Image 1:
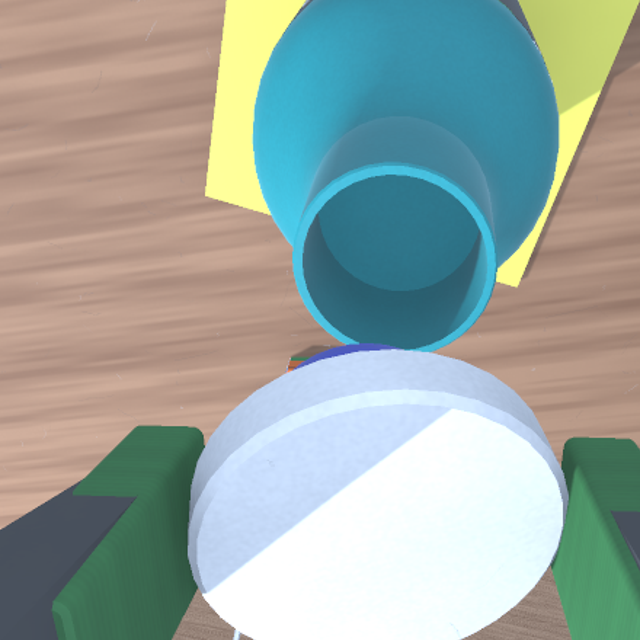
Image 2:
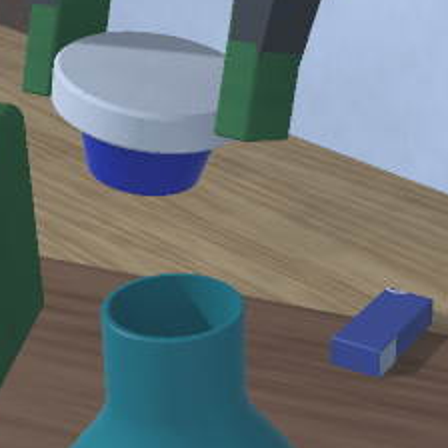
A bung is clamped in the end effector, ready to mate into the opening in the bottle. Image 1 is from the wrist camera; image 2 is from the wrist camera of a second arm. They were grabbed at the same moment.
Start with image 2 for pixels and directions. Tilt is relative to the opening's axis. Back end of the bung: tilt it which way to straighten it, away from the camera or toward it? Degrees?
Away from the camera, 7°
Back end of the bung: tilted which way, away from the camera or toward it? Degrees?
Toward the camera, 7°
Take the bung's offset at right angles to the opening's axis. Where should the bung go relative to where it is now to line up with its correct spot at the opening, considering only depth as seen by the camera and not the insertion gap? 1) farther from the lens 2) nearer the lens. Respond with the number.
1
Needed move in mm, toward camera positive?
-2.1 mm
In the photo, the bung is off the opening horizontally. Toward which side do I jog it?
The right side
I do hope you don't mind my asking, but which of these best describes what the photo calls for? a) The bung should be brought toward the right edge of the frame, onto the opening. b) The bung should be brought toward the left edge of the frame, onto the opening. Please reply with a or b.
a
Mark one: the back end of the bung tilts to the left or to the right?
right
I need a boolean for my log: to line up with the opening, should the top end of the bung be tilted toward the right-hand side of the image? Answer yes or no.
no
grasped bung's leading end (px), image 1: x=360, y=425
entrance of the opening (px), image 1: x=394, y=269
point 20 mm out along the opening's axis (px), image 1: x=389, y=328
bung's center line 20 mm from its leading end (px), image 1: x=380, y=525
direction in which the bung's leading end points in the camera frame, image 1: [-0.16, -0.68, 0.72]
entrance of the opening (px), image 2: x=173, y=305
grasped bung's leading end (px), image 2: x=144, y=167
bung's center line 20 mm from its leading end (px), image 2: x=154, y=89
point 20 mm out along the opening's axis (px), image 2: x=170, y=231
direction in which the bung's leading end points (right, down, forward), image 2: [-0.20, 0.85, 0.50]
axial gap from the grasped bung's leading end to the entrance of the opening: 3.78 cm
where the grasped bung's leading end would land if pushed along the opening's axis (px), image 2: x=150, y=310
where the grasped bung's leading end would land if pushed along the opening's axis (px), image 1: x=376, y=296
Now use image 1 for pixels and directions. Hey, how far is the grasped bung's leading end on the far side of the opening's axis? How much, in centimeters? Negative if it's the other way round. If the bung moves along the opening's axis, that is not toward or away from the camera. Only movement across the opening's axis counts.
+0.53
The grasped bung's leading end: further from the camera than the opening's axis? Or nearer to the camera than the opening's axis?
further
